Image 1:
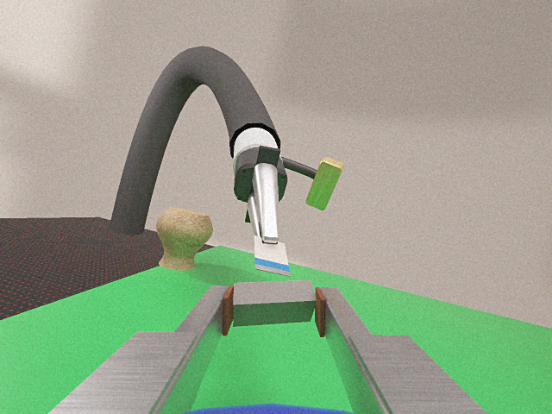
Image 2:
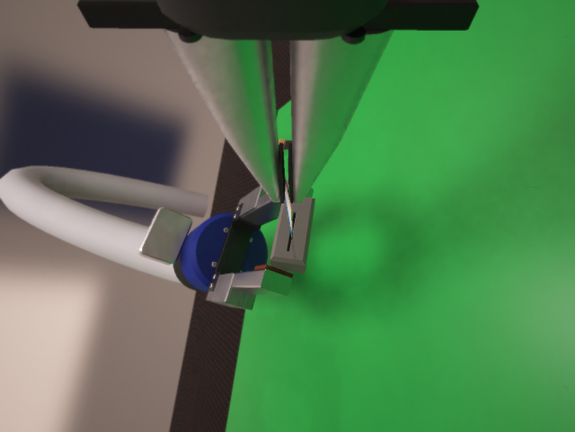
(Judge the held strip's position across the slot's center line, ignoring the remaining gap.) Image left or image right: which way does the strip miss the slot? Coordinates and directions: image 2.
Image left

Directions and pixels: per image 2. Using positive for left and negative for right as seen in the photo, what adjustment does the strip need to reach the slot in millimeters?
-1.4 mm

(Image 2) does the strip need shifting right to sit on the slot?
yes

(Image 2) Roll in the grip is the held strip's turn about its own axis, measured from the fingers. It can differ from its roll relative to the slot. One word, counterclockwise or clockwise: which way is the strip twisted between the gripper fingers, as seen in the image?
counterclockwise

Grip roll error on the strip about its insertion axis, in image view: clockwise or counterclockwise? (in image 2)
counterclockwise

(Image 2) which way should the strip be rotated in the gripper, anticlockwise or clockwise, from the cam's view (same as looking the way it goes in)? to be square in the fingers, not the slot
clockwise

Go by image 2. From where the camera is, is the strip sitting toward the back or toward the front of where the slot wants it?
back

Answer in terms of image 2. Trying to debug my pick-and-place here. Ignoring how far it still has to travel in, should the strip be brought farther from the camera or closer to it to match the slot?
Closer

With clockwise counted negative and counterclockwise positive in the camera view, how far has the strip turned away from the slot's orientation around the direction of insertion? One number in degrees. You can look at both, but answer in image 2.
+18°
